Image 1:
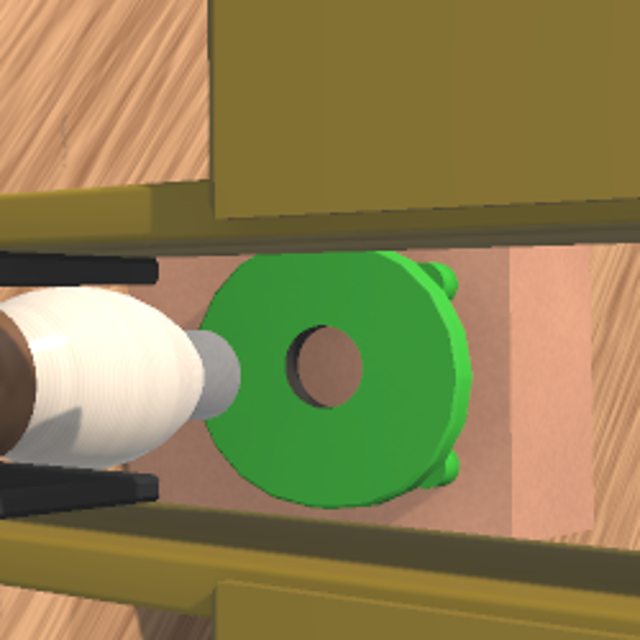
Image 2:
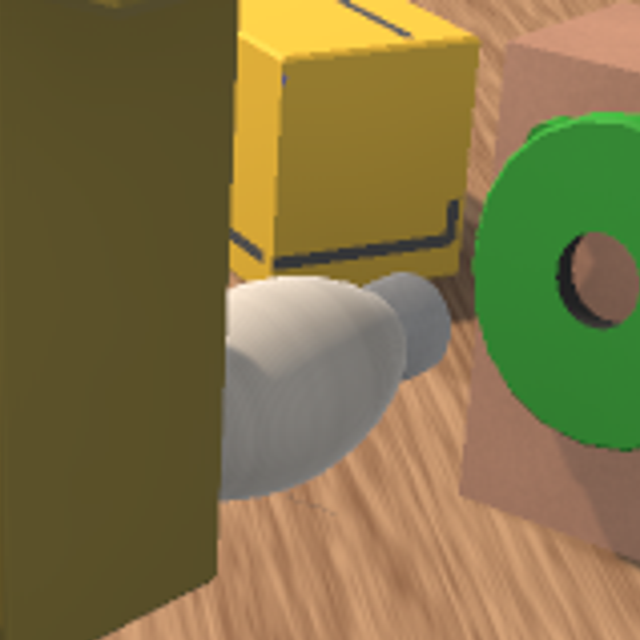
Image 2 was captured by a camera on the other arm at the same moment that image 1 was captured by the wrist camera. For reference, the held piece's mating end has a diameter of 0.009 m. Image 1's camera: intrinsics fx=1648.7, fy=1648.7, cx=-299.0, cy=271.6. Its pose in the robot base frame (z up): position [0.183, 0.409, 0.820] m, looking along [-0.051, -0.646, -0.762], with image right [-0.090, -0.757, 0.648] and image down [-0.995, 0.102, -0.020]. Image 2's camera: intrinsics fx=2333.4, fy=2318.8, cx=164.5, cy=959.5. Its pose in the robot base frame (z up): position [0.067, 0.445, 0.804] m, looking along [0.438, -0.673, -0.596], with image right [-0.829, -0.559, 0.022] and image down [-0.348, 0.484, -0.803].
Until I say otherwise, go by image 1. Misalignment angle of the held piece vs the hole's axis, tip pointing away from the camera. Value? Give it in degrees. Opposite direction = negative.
0
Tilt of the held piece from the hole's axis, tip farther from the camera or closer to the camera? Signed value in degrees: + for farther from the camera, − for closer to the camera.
0
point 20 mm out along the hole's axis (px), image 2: (480,336)
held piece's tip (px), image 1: (202,374)
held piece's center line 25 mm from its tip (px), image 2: (231,402)
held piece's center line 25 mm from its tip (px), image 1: (46,379)
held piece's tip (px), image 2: (411,321)
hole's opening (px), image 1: (322,366)
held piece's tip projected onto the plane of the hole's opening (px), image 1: (361,369)
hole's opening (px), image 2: (597,281)
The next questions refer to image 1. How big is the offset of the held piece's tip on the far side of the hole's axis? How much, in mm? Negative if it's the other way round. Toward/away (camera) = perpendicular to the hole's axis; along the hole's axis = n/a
-4.7
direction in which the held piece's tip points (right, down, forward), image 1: [0.76, 0.02, 0.65]
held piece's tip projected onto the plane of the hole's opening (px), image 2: (605,234)
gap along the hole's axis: 31.8 mm
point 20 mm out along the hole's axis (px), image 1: (226,369)
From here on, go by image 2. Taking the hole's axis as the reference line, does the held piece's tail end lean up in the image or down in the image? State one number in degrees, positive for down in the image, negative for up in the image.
0
